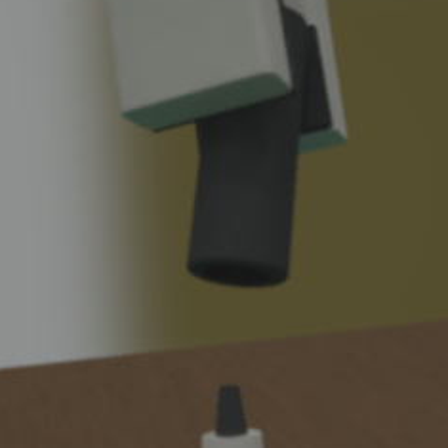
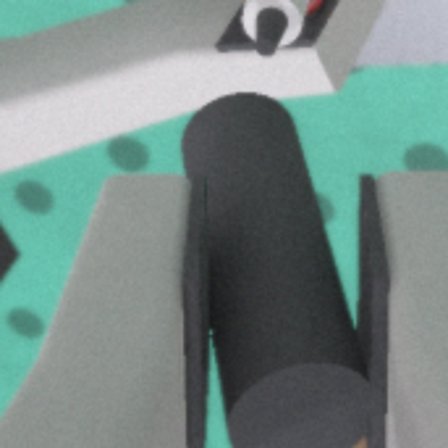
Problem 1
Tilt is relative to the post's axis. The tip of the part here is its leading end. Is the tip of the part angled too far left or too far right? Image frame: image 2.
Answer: Too far left
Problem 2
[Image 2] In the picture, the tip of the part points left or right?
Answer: left
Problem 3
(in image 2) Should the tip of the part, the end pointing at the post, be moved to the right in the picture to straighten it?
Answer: Yes
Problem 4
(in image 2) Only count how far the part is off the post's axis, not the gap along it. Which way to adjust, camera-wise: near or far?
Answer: Near.
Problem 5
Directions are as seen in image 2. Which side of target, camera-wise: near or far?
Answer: Far.
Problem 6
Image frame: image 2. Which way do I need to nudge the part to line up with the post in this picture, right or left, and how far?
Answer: Right, 0.7 mm
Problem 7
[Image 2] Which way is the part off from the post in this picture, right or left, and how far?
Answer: Left, 0.7 mm
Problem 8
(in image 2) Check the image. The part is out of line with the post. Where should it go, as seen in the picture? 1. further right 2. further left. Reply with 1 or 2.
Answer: 1
